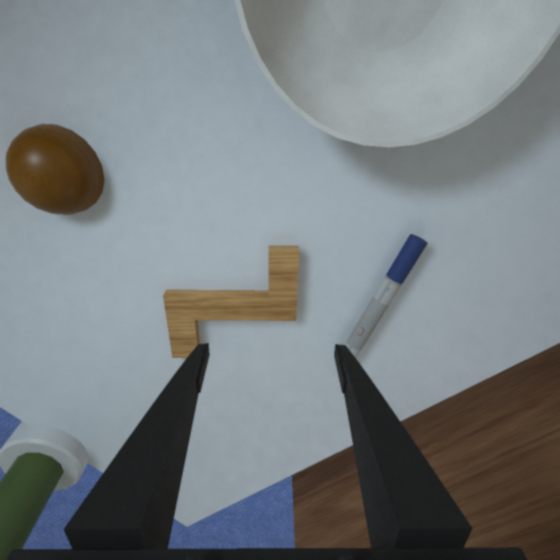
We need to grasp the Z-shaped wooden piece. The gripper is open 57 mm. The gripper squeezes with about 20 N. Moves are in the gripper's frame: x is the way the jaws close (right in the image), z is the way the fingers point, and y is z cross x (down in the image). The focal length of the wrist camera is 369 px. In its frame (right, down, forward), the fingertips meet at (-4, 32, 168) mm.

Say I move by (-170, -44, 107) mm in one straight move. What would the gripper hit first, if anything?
Nothing
